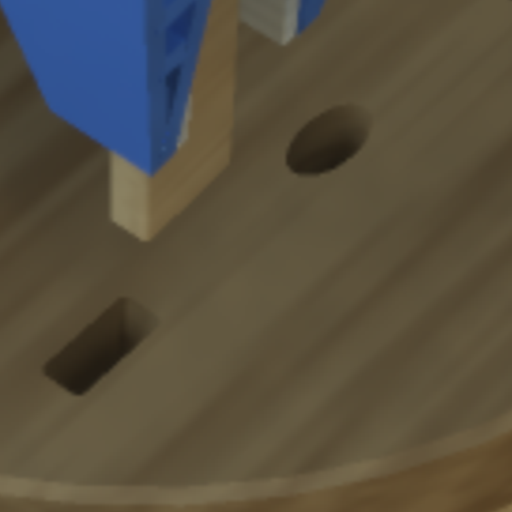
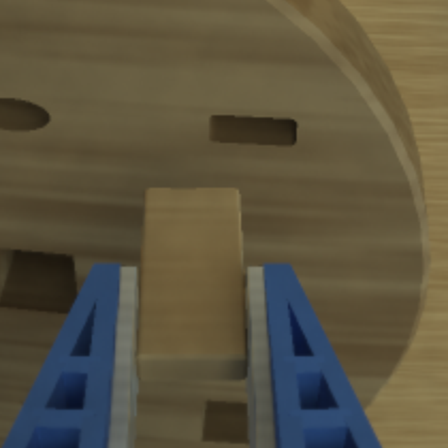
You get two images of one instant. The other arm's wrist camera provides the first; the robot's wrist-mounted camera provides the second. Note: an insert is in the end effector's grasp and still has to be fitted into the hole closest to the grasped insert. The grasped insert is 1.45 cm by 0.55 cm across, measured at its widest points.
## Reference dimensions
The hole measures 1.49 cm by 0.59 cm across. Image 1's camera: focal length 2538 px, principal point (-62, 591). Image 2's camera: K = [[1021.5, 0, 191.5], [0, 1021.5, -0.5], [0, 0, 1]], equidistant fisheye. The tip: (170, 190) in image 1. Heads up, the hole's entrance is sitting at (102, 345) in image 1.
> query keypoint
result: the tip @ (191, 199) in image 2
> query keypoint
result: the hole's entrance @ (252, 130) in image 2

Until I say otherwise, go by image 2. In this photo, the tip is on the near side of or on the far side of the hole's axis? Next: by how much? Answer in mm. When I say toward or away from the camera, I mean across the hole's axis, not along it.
0 mm
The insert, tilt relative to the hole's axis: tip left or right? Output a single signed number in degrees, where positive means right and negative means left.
-6
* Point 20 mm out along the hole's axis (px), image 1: (113, 226)
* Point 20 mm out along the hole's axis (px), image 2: (245, 209)
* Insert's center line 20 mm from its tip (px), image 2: (191, 294)
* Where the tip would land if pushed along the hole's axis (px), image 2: (203, 123)
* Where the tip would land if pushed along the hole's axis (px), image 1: (156, 306)
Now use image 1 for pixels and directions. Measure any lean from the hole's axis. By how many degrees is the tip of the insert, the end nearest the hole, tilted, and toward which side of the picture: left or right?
4° to the right
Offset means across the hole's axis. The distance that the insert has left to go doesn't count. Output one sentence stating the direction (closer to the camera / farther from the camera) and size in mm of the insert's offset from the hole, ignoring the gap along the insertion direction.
The insert is 6 mm farther from the camera.
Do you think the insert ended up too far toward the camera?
No
